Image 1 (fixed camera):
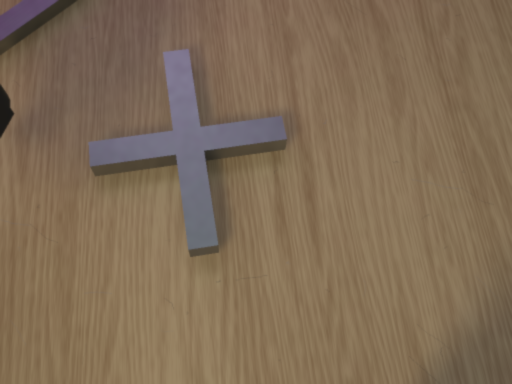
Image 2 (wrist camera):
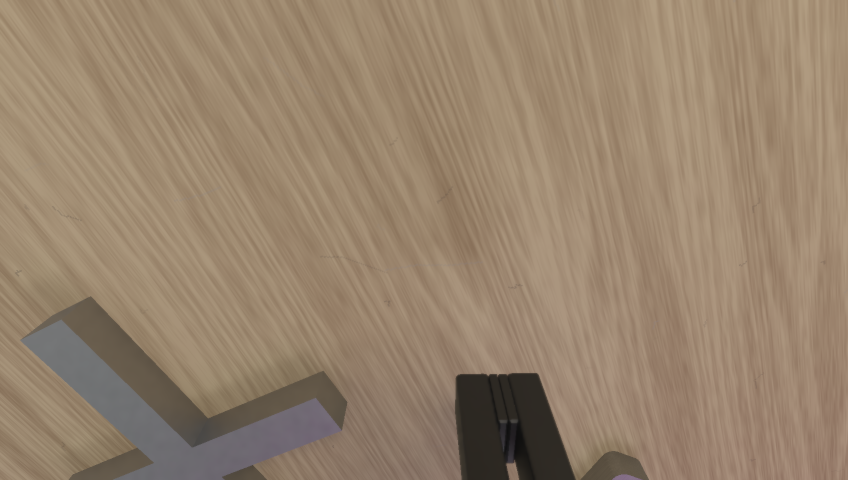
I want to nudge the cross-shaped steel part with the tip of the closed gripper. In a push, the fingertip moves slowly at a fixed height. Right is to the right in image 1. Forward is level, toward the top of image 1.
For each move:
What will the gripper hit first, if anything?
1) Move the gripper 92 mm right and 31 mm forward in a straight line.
Nothing
